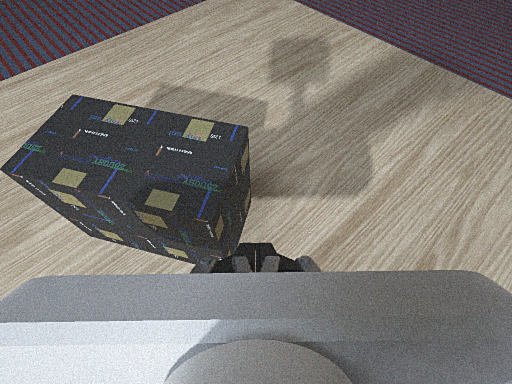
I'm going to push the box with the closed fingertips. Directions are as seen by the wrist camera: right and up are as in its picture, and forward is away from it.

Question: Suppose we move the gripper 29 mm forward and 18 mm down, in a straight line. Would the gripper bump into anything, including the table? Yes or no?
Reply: No

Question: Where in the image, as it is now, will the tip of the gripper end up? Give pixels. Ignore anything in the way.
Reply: [255, 269]

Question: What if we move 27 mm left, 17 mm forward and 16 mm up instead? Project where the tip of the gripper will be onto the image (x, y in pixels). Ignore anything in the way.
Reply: [210, 216]

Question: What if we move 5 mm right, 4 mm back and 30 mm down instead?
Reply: [265, 312]
